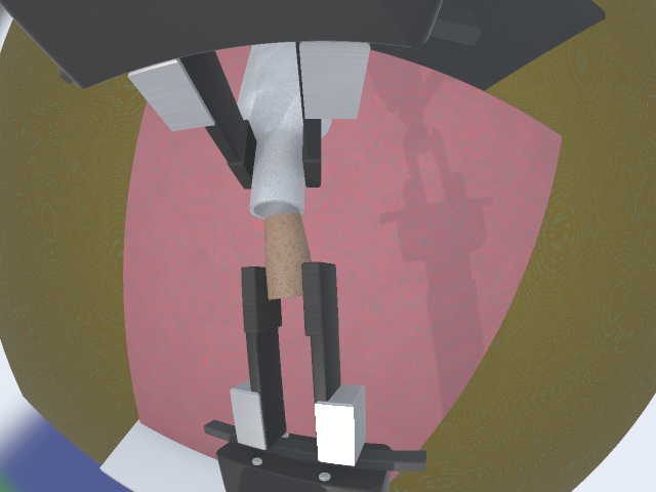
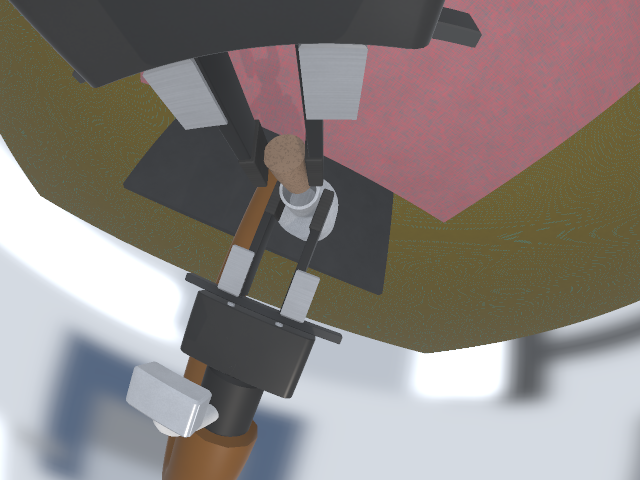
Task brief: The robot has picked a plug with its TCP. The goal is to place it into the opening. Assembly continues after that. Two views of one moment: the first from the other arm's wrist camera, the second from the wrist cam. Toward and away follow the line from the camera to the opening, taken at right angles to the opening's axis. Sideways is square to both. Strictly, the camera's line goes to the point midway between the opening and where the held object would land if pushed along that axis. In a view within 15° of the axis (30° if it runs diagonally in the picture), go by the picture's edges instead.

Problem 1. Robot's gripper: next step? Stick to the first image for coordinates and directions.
Tilt the plug's rear end 8° left and 4° toward the camera, pivoting on its tip. Shift the plug 3.0 mm left and 4.3 mm toward the camera. Then guide it straight in.
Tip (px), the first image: (282, 218)
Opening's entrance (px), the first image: (276, 211)
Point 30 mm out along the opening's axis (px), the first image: (274, 277)
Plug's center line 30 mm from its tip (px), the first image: (290, 283)
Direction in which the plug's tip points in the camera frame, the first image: [-0.14, -0.98, 0.15]
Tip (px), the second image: (298, 180)
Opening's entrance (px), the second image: (299, 189)
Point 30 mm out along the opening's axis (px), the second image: (293, 176)
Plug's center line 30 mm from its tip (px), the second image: (287, 158)
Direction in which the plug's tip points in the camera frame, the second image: [0.14, 0.17, 0.98]
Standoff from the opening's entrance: 1.6 mm
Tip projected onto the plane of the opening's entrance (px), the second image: (298, 181)
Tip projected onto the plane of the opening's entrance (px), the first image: (283, 215)

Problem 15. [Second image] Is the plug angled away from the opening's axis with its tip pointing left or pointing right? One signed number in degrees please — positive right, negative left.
2

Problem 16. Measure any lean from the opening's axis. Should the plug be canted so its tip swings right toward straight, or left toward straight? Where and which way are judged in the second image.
Left
